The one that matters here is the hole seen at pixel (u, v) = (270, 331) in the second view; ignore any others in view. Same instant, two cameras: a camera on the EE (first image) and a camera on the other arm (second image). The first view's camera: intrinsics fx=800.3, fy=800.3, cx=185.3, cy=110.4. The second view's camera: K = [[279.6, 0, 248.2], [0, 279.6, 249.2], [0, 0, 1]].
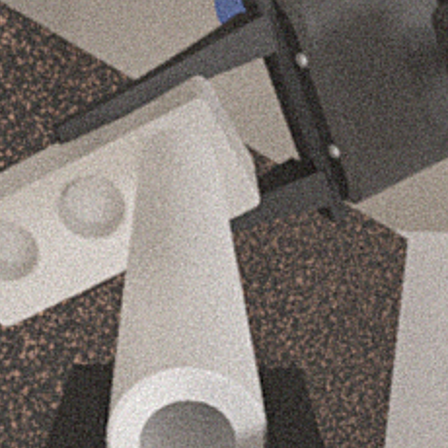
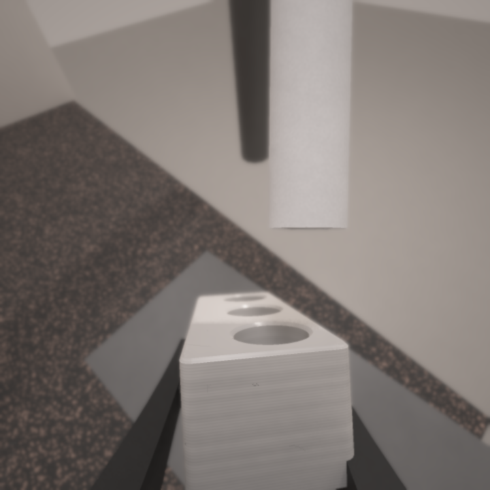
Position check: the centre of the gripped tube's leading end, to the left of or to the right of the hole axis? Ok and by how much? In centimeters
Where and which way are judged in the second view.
Right, 1.12 cm

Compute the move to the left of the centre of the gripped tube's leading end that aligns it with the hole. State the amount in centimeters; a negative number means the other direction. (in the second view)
1.12

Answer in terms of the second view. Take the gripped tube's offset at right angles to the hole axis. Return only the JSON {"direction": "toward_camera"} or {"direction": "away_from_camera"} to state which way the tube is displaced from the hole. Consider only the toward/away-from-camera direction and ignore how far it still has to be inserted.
{"direction": "toward_camera"}

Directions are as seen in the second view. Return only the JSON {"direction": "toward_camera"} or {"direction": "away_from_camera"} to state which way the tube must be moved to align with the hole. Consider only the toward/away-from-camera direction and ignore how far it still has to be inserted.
{"direction": "away_from_camera"}

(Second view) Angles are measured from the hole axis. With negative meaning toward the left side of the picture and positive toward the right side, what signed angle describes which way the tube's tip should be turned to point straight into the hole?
+4°

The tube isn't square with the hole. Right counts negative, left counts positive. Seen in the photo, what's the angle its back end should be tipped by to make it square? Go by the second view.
4°

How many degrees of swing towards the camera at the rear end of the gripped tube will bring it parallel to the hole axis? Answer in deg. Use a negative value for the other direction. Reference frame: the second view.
-3

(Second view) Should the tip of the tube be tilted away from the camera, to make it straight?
No
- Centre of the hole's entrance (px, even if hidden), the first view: (180,164)
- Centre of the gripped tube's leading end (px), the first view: (177,164)
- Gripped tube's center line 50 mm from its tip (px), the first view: (180,239)
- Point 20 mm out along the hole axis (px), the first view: (179,191)
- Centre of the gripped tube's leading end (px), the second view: (306,228)
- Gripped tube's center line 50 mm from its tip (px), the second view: (309,38)
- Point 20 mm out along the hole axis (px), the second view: (267,260)
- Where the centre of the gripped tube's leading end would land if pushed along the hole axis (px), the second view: (312,333)
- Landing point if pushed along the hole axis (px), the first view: (179,129)
